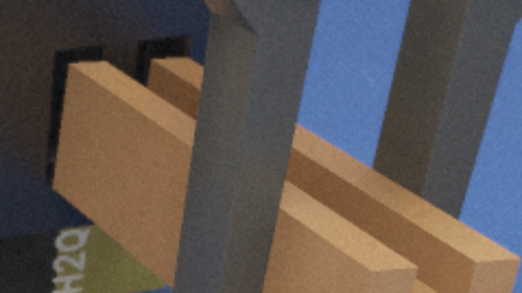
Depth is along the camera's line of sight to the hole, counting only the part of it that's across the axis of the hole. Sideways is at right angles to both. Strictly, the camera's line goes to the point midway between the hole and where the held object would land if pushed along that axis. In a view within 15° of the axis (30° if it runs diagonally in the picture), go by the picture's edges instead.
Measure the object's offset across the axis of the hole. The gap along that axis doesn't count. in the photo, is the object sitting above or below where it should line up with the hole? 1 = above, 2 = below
2
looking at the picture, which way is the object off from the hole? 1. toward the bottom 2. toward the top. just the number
1
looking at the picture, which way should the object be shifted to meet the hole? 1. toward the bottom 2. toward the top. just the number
2
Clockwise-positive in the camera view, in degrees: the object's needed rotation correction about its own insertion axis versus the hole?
-4°
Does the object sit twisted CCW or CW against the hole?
It sits twisted 4° CW.
